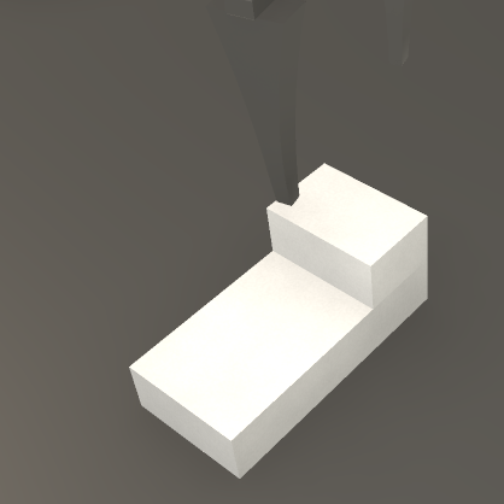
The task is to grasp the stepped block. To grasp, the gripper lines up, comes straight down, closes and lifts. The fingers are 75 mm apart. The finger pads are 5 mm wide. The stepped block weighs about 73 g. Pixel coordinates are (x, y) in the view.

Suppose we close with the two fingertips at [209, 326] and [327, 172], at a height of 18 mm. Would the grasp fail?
Yes.
